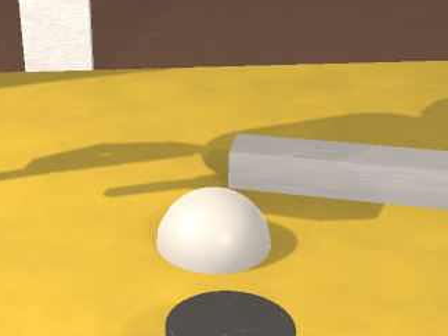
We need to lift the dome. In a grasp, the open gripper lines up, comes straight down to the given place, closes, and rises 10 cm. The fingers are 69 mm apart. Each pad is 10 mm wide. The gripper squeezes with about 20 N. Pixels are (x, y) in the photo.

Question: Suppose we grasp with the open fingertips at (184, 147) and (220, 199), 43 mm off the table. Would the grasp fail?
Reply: Yes
